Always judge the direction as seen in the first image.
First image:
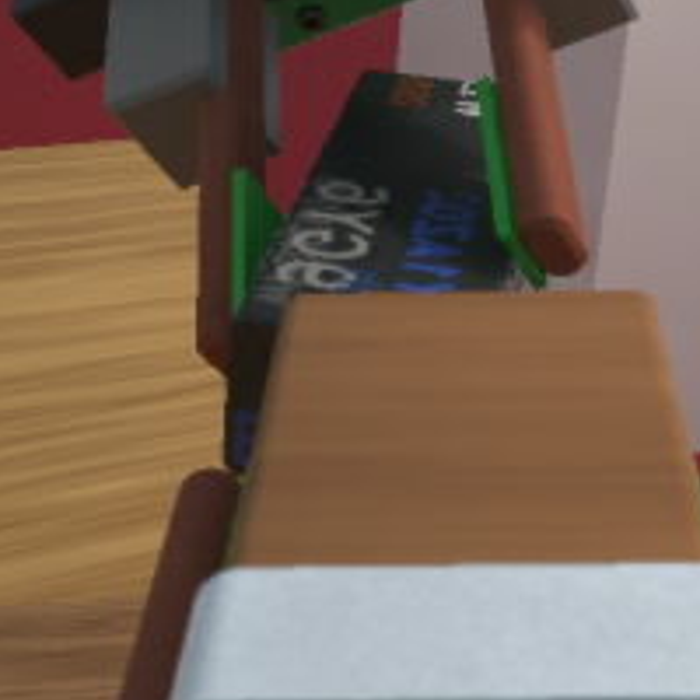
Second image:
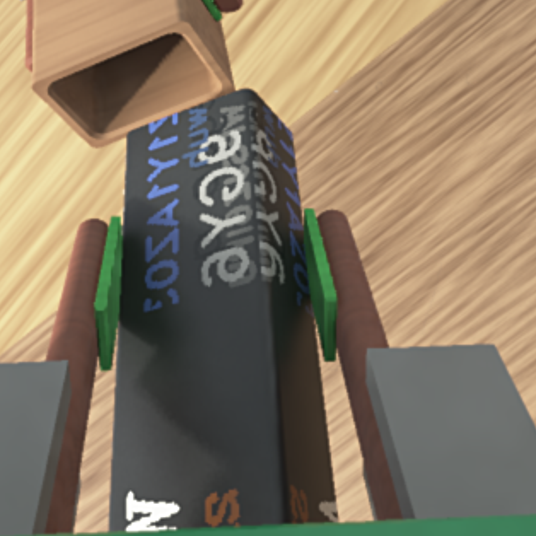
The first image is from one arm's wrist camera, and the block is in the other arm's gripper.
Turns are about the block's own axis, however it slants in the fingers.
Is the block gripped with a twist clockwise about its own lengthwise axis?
Yes
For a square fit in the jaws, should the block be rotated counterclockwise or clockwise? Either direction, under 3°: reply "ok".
Counterclockwise
